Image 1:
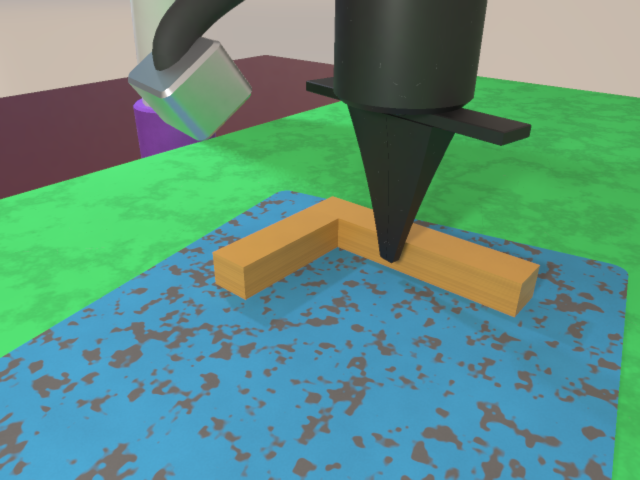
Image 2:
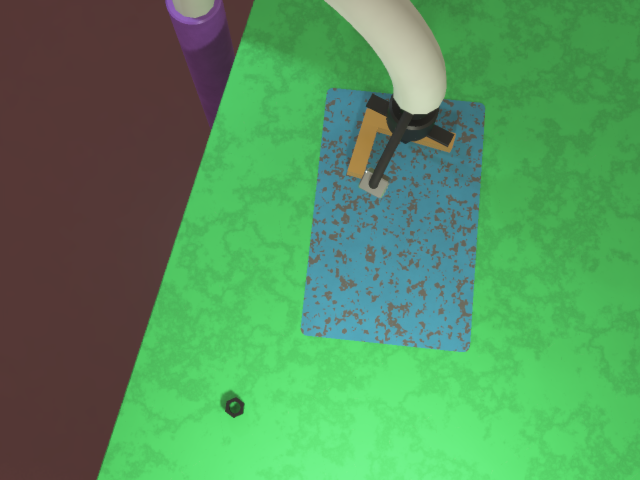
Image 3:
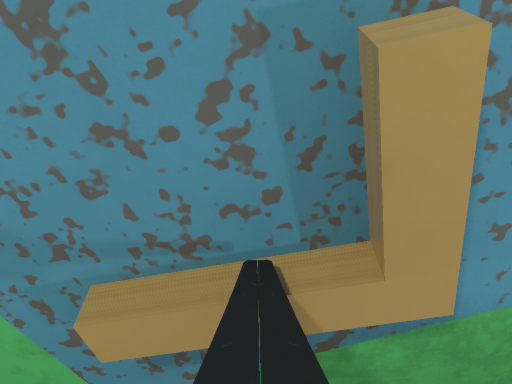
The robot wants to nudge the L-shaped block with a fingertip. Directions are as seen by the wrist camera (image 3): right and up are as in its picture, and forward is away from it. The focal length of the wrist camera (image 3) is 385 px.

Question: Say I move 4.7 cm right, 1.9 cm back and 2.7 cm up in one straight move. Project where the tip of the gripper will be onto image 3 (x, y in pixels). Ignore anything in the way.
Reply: [400, 192]

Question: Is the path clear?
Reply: No.

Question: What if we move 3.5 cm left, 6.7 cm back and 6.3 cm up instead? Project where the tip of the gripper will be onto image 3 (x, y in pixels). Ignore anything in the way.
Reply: [85, 13]

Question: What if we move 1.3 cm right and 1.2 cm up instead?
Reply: [292, 232]

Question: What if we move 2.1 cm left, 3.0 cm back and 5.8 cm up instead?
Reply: [186, 88]

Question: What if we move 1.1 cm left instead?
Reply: [227, 264]
